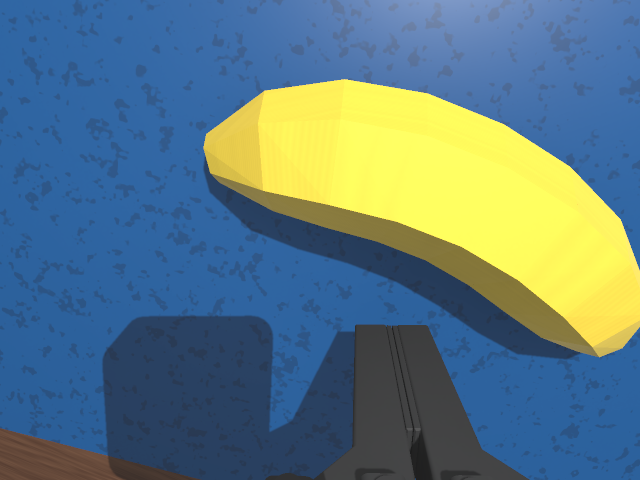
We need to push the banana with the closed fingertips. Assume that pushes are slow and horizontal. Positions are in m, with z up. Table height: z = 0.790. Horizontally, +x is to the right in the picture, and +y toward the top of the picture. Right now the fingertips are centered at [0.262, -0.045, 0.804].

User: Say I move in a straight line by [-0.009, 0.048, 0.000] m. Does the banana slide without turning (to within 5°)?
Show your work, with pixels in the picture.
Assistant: The push goes from [390, 346] to [361, 158].
In the picture, it goes mostly up.
The center of mass is at [452, 210].
The push's line passes left of the center of mass.
Pushing up, left of the center of mass, turns it clockwise.
Answer: No

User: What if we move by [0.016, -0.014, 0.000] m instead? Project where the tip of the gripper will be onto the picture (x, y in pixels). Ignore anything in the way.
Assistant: [448, 394]

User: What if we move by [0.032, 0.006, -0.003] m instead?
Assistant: [512, 323]

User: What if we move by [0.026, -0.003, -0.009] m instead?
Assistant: [480, 342]

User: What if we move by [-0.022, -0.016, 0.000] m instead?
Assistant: [304, 397]
